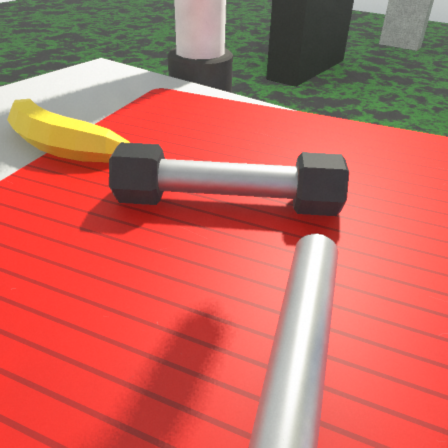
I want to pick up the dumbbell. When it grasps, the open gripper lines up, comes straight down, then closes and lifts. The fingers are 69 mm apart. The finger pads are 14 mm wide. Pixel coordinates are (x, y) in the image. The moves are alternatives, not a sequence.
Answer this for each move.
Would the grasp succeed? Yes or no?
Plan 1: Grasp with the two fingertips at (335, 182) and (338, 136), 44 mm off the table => No
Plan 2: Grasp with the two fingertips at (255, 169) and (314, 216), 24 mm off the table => No
